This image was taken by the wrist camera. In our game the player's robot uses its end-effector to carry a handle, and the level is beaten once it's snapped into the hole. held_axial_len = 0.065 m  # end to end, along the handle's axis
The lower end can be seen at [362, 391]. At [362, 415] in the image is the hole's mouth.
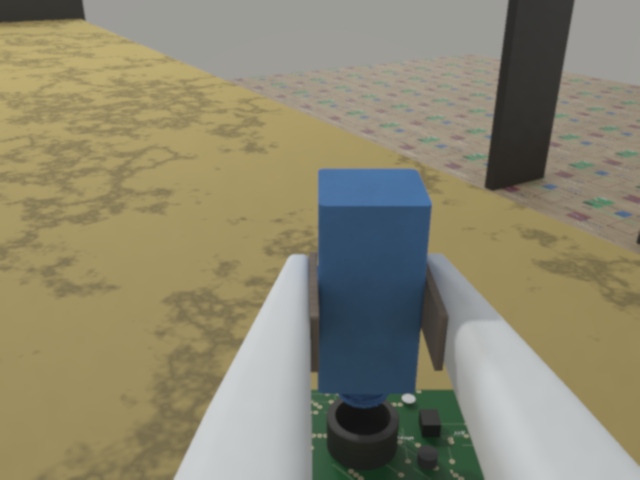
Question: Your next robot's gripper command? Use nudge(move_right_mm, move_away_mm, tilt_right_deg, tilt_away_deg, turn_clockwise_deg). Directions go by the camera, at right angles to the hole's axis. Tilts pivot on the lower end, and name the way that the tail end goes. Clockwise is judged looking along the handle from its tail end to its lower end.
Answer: nudge(0.4, -0.1, 0, 0, 0)

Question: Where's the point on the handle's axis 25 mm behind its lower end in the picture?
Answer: [365, 320]

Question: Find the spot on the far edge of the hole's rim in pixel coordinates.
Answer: [363, 396]

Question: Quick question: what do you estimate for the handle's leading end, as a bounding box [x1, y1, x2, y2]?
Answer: [338, 376, 386, 407]

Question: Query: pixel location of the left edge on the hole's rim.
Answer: [335, 413]

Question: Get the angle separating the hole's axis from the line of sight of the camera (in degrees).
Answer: 48

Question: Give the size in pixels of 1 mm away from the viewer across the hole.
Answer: 2.3

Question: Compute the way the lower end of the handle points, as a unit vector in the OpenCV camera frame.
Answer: [0.00, 0.90, 0.43]

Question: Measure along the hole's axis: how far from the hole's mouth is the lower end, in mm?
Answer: 9 mm

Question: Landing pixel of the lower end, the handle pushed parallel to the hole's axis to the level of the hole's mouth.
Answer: [361, 415]

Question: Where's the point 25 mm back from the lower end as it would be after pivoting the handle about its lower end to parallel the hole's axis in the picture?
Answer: [365, 320]
